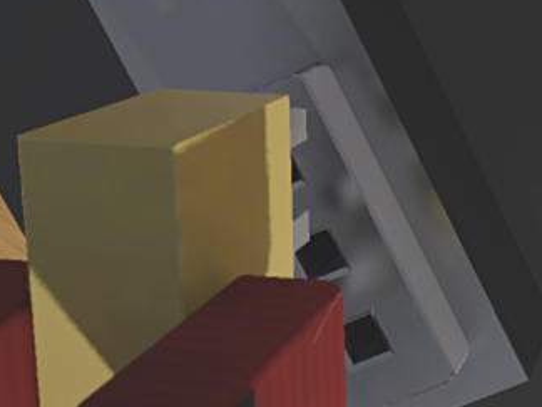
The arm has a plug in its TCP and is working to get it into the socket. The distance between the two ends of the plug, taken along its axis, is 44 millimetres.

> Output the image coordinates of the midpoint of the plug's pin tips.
(293, 224)
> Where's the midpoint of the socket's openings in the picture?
(316, 257)
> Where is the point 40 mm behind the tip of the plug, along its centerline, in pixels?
(130, 345)
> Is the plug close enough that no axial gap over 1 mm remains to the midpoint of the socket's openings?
no
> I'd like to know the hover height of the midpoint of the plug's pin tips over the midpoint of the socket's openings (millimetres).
6 mm
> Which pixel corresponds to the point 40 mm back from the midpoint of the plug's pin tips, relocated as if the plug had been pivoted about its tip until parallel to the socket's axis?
(120, 357)
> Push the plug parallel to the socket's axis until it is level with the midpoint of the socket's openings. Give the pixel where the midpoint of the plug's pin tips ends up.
(313, 209)
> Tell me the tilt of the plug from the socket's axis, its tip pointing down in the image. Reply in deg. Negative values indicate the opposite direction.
2
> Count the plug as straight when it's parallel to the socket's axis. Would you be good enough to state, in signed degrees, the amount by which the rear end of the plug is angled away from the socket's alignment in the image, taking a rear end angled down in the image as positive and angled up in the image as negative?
-2°
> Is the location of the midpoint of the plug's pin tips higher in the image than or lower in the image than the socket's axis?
higher
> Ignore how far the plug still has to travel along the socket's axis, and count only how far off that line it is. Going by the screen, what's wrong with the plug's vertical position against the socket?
It's high
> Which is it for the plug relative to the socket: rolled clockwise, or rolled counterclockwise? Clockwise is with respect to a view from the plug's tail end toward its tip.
clockwise
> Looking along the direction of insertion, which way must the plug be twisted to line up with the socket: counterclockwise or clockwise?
counterclockwise
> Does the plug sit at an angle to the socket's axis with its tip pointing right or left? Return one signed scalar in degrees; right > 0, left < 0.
-1
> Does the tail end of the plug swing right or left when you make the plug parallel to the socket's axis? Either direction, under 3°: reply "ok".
ok
